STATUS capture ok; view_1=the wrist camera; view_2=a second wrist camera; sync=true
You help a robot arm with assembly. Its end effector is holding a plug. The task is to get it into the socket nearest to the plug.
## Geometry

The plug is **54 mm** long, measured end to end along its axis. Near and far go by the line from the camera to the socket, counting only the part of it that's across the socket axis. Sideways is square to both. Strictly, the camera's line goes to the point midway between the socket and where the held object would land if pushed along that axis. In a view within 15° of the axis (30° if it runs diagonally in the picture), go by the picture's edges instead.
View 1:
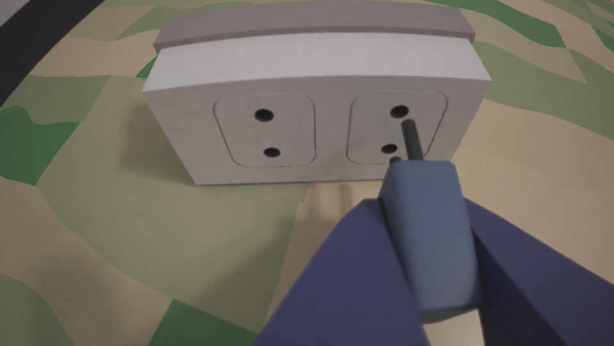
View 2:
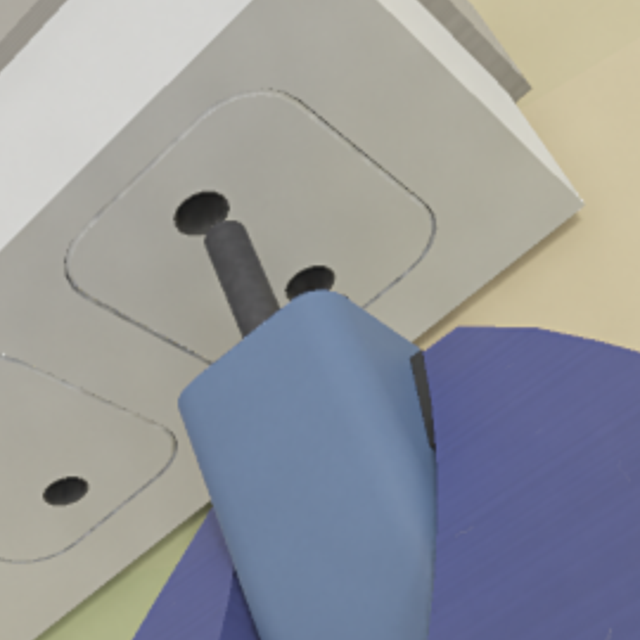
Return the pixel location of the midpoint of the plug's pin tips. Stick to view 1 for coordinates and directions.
(401,142)

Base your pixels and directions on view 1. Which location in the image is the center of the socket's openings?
(394,131)

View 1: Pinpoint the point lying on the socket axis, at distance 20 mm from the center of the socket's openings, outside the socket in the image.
(405,184)

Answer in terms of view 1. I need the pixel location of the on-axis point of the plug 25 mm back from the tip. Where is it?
(413,214)

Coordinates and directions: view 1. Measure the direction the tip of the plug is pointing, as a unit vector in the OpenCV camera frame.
[0.01, -0.86, 0.52]

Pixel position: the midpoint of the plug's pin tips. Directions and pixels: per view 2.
(279,271)

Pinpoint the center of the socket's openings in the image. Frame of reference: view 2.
(258,251)

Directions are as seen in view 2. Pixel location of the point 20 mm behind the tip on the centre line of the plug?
(345,417)

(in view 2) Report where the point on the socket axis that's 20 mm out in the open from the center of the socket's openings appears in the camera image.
(323,389)

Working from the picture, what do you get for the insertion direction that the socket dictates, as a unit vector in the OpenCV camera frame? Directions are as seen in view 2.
[-0.29, -0.77, 0.56]

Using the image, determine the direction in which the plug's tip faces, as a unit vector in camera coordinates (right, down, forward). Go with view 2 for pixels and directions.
[-0.28, -0.79, 0.55]

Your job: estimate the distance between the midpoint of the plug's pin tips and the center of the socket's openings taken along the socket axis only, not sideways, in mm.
4.7

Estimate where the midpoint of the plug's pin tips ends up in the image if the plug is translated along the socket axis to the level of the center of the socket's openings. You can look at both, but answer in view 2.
(265,240)

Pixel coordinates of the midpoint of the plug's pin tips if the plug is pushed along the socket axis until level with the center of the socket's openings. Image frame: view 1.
(398,130)

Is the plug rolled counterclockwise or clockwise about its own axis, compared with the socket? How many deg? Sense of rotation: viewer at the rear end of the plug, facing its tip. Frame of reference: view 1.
1° clockwise

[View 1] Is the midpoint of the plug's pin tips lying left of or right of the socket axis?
right

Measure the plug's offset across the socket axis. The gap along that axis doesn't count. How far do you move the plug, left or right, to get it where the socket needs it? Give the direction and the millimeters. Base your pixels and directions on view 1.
1.5 mm left

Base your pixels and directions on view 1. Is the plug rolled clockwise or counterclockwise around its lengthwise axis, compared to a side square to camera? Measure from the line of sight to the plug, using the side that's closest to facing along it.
clockwise

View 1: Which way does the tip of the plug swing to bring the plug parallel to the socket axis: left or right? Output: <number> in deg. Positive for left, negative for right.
1

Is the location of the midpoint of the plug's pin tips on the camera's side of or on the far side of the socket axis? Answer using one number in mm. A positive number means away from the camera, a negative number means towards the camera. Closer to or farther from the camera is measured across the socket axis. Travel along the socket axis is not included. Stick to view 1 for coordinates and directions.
0.0

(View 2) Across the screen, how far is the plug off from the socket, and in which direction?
1.1 mm to the right

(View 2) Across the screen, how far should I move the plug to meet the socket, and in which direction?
1.1 mm to the left
